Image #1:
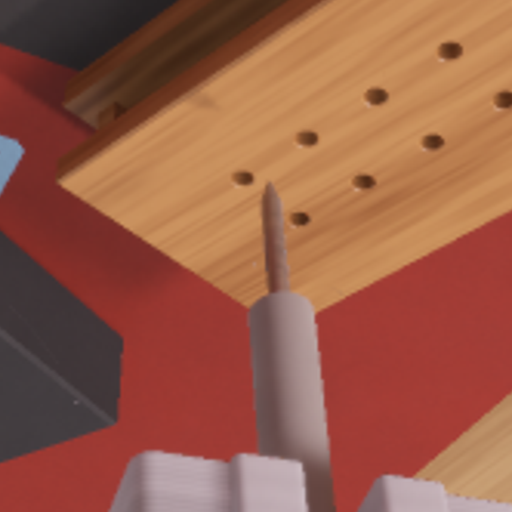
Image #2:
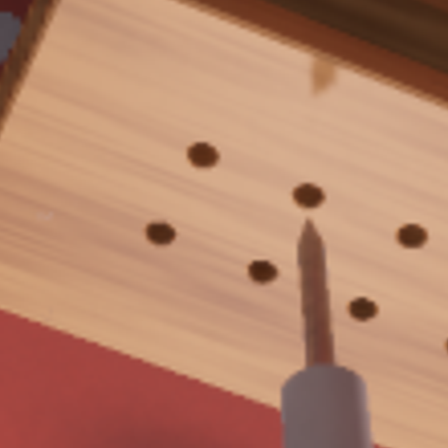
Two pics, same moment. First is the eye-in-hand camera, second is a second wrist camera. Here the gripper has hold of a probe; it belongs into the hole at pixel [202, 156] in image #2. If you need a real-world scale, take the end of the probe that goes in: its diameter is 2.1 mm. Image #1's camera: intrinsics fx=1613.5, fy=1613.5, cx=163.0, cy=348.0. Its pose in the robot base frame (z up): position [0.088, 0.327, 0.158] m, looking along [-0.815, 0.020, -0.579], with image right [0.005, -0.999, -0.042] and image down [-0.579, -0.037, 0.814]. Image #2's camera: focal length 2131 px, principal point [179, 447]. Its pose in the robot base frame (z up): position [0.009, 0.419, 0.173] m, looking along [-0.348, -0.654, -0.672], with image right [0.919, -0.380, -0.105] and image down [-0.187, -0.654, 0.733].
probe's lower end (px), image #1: [268, 181]
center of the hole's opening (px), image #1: [241, 179]
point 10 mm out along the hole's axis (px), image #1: [240, 251]
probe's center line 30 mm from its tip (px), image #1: [289, 409]
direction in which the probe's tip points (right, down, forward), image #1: [-0.02, -0.75, 0.67]
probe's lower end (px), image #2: [308, 218]
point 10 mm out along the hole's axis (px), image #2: [189, 239]
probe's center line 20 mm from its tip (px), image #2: [325, 410]
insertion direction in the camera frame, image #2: [0.11, -0.73, 0.67]
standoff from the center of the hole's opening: 7.8 mm
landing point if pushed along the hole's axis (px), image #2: [314, 153]
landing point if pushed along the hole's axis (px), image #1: [269, 125]
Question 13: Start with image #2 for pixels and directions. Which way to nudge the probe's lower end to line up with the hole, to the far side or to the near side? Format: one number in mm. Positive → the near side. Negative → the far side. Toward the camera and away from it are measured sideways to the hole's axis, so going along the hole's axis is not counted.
-1.7
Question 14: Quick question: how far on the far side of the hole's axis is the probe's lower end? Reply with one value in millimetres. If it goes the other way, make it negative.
-1.7
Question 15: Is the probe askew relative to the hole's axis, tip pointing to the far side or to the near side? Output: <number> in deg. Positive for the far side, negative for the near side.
0
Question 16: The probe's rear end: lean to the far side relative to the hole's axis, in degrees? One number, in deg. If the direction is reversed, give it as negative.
0
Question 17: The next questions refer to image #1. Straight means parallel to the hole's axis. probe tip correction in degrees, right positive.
4
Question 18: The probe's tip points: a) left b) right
a
